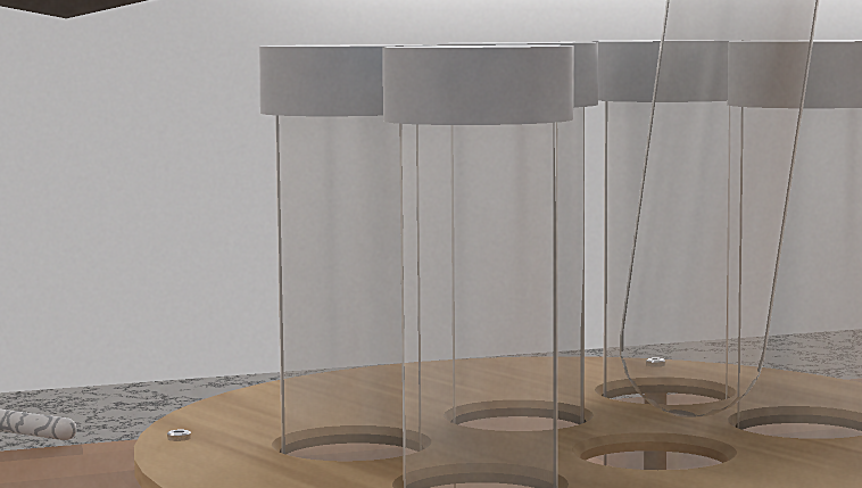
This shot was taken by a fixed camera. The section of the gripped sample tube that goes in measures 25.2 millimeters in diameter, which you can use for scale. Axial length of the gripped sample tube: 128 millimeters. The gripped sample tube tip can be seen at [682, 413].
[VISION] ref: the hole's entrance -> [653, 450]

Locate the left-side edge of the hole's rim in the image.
[579, 449]
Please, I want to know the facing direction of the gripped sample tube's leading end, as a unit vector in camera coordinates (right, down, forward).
[-0.12, 0.98, 0.17]
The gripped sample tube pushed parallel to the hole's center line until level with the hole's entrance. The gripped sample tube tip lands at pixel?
[682, 451]
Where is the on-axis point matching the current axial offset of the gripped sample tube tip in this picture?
[654, 412]
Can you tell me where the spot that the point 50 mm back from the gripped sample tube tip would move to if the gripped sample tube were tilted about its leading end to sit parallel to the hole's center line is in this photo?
[684, 126]
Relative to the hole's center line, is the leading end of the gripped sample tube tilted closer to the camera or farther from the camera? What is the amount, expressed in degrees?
farther, 1°
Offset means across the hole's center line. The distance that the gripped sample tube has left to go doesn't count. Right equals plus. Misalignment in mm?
5 mm
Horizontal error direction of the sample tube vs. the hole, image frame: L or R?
R
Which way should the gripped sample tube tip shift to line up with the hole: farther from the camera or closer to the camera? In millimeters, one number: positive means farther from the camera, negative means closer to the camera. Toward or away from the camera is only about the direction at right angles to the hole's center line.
1
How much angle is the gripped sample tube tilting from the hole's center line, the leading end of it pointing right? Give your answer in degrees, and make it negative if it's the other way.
-7
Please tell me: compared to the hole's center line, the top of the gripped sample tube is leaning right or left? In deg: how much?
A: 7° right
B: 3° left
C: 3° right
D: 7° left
A
